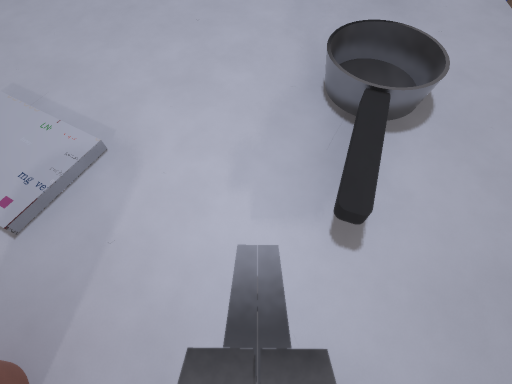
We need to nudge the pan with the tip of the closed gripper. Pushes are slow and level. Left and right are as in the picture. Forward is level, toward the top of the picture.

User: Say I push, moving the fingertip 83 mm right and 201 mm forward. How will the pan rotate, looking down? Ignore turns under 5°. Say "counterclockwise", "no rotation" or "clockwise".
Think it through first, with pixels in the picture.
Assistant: The push goes from [257, 255] to [341, 57].
In the picture, it goes mostly up.
The center of mass is at [375, 81]. Projected to the push's height, it's at [380, 68].
The push's line passes left of the center of mass.
Pushing up, left of the center of mass, turns it clockwise.
Answer: clockwise
